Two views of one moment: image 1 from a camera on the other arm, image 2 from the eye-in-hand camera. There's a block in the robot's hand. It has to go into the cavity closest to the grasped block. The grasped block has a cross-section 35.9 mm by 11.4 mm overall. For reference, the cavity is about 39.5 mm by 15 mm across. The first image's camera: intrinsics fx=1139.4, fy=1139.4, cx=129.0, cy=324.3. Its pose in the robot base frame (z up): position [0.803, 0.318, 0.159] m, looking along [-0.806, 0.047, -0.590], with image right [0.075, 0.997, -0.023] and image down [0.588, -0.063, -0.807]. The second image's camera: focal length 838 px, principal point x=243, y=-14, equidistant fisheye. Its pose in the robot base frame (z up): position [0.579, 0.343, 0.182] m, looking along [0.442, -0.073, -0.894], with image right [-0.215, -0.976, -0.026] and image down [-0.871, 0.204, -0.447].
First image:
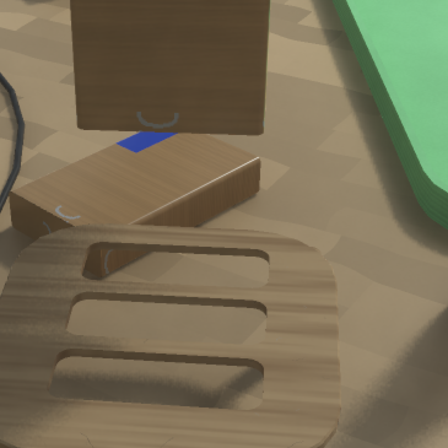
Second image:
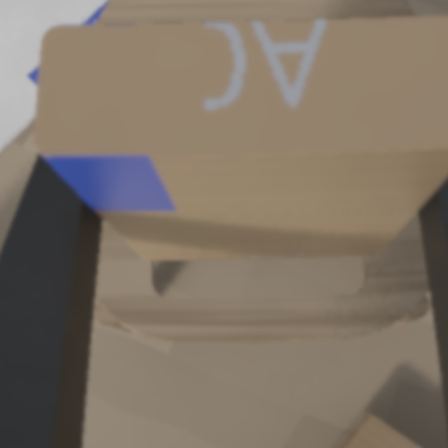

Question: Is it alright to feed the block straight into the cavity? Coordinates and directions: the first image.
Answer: Yes. It's lined up and straight, so slide it straight in.
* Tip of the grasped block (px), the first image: x=171, y=119
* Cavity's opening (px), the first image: x=175, y=264
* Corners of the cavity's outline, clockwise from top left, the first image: x=89, y=241, x=270, y=249, x=268, y=288, x=78, y=279
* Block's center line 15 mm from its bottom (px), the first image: x=171, y=46
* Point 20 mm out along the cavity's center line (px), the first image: x=175, y=181
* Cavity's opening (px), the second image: x=258, y=257
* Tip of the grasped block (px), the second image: x=260, y=221
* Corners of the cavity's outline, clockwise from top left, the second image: x=152, y=220, x=362, y=214, x=366, y=293, x=151, y=298
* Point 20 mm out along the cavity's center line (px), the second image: x=257, y=241
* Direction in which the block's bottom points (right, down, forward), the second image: [0.02, 0.45, 0.89]
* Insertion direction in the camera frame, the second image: [0.03, 0.45, 0.89]
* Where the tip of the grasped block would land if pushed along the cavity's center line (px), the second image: x=261, y=253
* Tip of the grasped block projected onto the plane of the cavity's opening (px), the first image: x=171, y=266
